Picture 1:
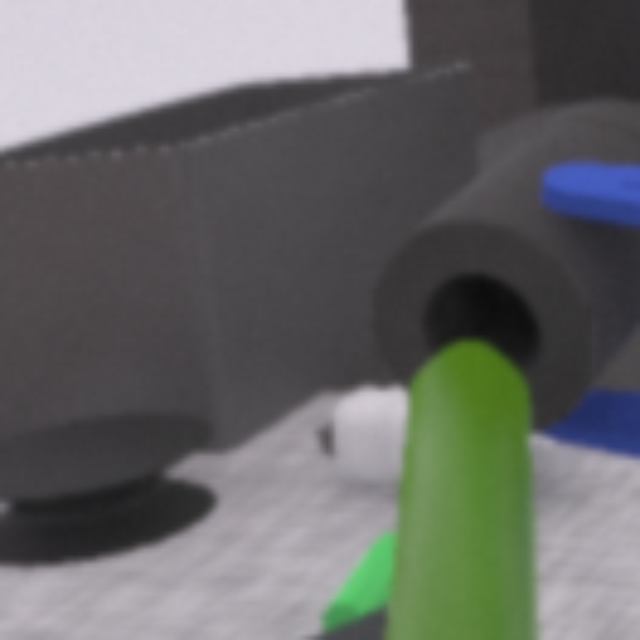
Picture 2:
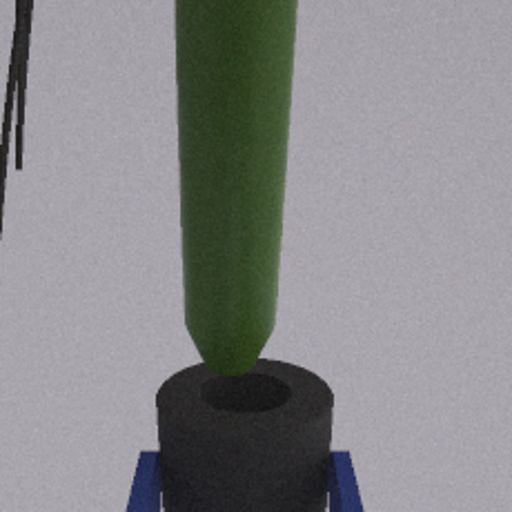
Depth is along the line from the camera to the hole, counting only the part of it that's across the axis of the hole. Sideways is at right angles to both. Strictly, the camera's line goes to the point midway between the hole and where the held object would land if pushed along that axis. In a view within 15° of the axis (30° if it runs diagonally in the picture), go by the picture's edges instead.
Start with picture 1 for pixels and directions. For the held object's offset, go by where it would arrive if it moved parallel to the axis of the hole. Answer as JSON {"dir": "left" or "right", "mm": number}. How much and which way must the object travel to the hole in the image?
{"dir": "left", "mm": 2.1}
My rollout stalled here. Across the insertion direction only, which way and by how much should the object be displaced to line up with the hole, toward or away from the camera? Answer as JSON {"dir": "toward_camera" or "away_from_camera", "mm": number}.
{"dir": "toward_camera", "mm": 1.0}
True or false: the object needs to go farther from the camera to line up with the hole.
False
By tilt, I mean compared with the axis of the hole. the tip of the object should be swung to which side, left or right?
right
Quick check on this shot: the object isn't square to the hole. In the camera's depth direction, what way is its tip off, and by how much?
Away from the camera, 14°
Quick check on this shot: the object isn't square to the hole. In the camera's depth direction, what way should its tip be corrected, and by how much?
Toward the camera, 14°
